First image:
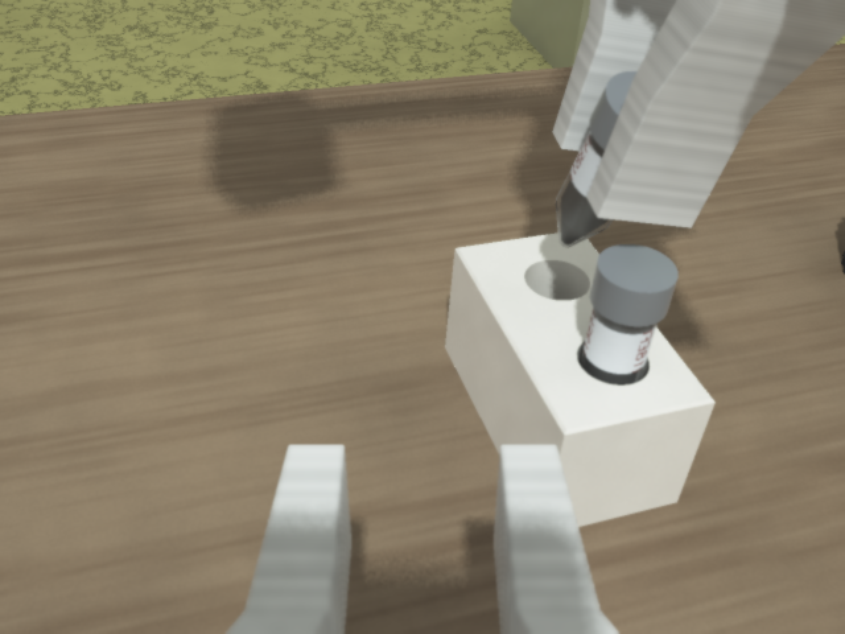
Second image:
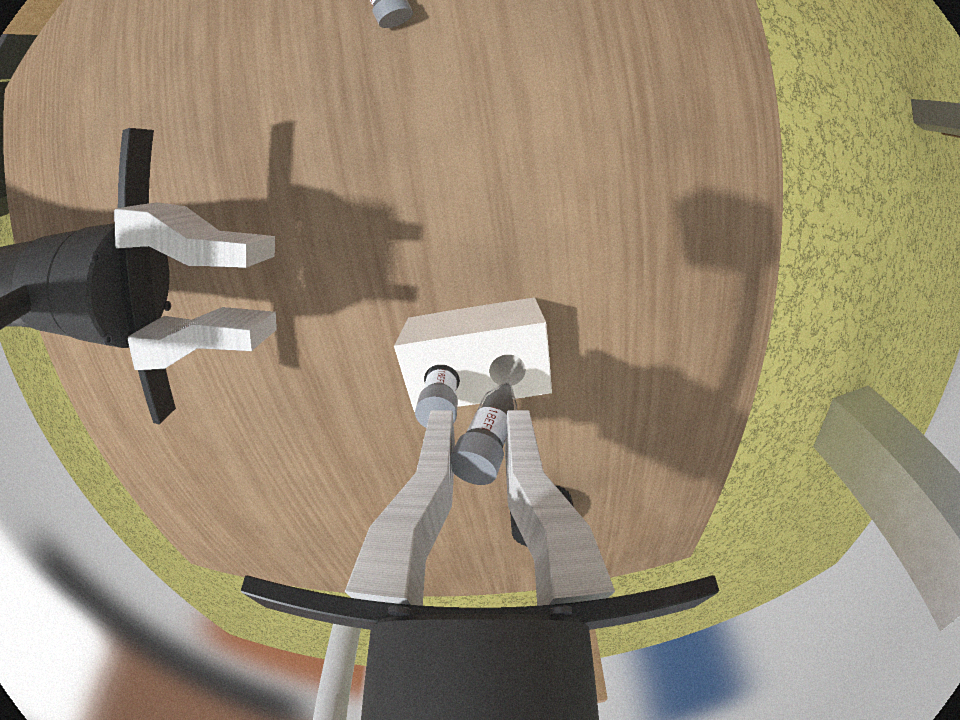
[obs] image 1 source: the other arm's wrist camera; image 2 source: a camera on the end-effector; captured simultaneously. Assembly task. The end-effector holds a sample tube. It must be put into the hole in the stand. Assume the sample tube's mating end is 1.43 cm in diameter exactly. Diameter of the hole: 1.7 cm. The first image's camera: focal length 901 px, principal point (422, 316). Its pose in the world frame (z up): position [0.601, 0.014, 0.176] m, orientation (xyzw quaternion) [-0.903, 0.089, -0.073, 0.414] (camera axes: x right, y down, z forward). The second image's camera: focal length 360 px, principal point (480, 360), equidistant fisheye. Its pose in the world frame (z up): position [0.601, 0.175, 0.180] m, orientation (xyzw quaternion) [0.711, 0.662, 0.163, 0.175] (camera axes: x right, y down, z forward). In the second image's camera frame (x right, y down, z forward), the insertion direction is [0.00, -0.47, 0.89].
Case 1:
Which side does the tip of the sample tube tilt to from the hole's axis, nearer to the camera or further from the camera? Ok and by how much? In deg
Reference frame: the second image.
4° nearer

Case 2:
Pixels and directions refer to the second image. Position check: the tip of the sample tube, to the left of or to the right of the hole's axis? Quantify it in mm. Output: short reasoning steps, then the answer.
Tip at (507, 384), hole at (507, 370)
Gap along the axis ≈ 12.5 mm
Pushed straight in, it lands at (505, 370)
Its miss has a component of 1.6 px to the left
Scale that way ≈ 2.17 px/mm
Offset = 1.6 / 2.17 = 0.7 mm
Final answer: 0.7 mm left

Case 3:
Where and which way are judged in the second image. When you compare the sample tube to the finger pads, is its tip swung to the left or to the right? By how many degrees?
18° right
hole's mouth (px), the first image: (557, 279)
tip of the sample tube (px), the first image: (565, 241)
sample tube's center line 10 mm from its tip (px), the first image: (579, 216)
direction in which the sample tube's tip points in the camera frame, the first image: [-0.21, 0.53, 0.82]
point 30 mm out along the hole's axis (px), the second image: (512, 408)
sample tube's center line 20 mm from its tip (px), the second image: (494, 415)
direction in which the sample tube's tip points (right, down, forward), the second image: [0.30, -0.54, 0.79]
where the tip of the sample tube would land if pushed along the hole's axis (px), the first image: (557, 281)

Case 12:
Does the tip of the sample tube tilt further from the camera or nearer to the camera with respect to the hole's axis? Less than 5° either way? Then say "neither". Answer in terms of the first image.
further

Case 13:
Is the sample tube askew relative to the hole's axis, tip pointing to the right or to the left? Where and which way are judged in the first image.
left

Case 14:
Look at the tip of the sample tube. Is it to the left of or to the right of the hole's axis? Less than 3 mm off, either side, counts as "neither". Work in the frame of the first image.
neither

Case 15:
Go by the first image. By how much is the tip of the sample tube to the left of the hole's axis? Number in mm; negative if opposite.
-0.2
